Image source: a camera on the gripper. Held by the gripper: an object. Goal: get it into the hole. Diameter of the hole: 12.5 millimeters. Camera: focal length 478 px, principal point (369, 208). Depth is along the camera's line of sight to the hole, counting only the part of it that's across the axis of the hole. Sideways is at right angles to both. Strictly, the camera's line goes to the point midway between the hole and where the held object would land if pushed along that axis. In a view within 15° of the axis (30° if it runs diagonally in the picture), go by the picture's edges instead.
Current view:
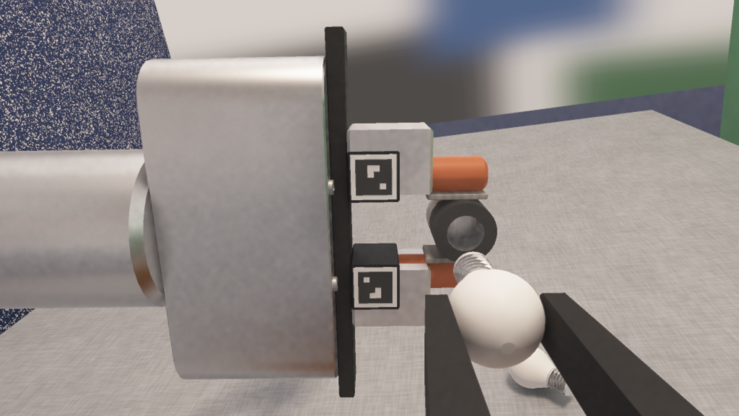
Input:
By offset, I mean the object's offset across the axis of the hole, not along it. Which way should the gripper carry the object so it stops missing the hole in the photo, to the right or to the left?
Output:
It should carry it to the right.
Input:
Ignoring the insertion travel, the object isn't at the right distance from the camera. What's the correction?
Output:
Bring it closer to the camera.
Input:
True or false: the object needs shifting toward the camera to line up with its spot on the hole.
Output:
True
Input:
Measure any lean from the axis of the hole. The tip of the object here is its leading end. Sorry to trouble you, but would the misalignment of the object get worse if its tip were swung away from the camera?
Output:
No
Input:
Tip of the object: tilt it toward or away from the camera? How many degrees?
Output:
Away, 6°
